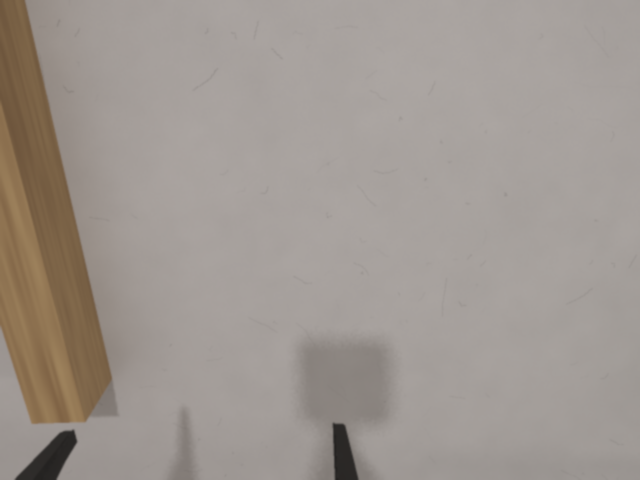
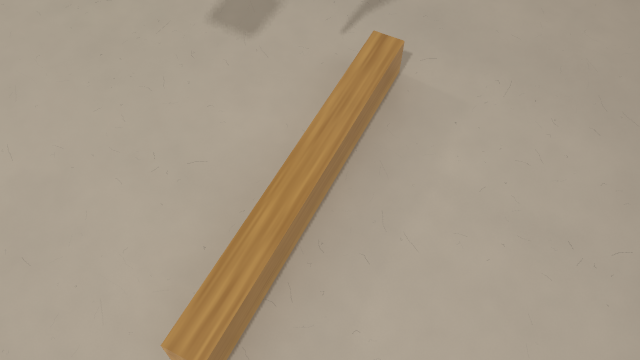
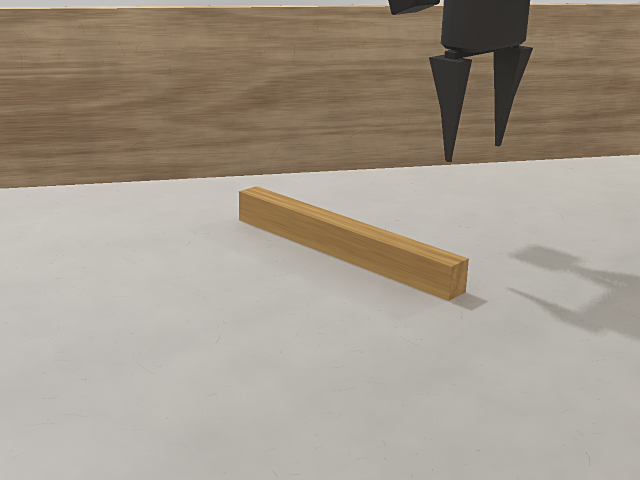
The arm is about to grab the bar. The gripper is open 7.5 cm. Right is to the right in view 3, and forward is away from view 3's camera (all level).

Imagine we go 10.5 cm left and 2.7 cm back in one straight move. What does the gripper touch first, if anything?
Nothing
